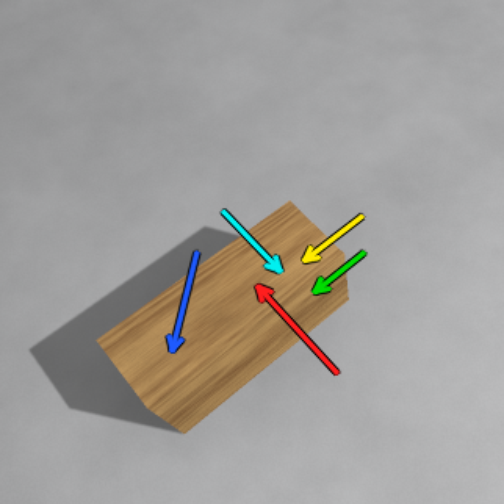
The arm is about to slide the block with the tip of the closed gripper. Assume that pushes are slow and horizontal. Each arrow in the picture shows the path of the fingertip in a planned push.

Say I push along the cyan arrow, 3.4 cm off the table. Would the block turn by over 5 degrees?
Yes
